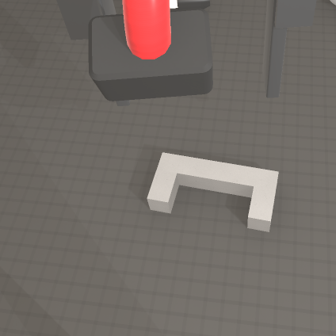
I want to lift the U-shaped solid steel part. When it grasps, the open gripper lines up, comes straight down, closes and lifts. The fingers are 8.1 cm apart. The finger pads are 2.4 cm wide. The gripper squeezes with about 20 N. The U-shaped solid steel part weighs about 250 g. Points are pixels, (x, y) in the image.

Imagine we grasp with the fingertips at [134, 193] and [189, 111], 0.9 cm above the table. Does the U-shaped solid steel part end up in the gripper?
No
